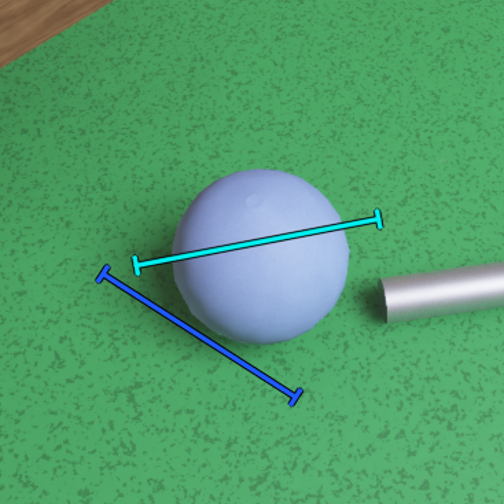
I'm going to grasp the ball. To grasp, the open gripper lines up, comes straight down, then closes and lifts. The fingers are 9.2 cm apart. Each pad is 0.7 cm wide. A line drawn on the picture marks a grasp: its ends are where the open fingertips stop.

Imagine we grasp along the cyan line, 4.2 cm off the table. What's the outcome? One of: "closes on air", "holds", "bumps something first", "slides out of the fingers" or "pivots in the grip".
holds
